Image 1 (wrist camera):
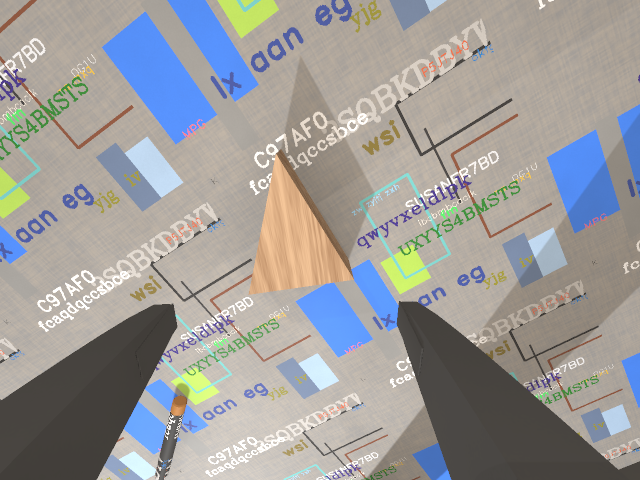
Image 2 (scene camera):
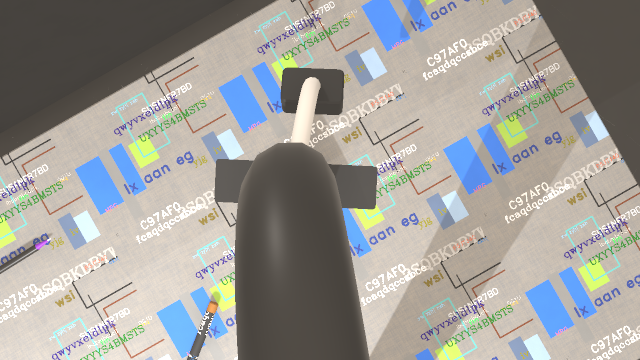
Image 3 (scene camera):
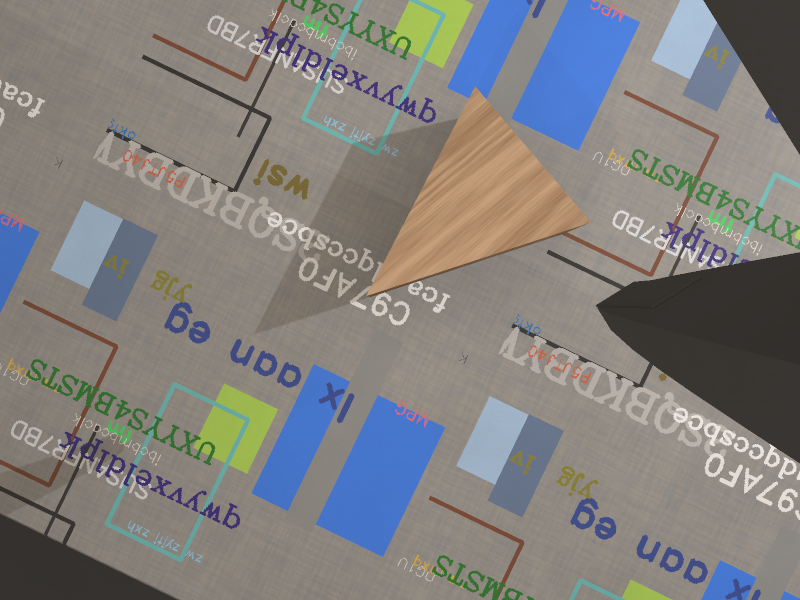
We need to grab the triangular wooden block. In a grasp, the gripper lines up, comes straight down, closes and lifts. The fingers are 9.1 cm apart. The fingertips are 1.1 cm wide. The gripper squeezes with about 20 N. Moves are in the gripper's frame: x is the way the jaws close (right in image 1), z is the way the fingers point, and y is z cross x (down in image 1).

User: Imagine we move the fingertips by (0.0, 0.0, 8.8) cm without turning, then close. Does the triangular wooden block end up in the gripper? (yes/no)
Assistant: yes

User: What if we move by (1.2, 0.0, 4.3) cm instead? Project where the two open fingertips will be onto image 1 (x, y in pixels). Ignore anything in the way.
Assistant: (230, 269) and (399, 267)

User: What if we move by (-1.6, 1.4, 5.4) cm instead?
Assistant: (187, 284) and (344, 282)
